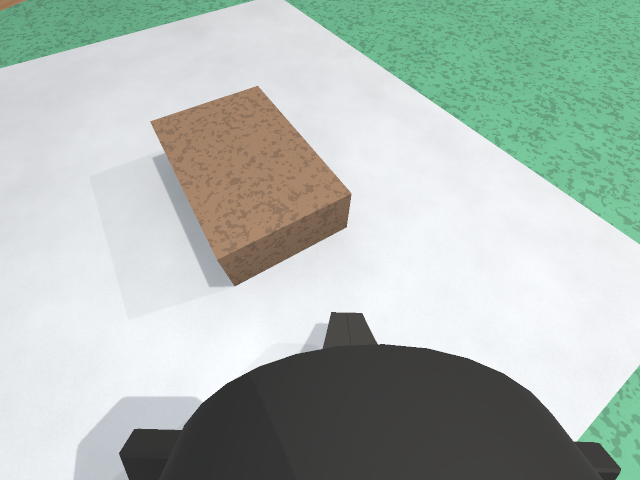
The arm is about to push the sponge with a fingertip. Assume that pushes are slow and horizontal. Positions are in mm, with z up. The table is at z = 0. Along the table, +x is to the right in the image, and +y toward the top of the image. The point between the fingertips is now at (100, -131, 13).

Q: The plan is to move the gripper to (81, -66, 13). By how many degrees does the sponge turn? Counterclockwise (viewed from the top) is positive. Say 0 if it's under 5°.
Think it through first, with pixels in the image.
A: The push goes from (346, 317) to (302, 194).
In the image, it goes mostly up.
The center of mass is at (247, 174).
The push's line passes right of the center of mass.
Pushing up, right of the center of mass, turns it counterclockwise.
Answer: 11

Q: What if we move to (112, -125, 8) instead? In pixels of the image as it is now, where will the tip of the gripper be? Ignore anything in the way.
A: (370, 306)
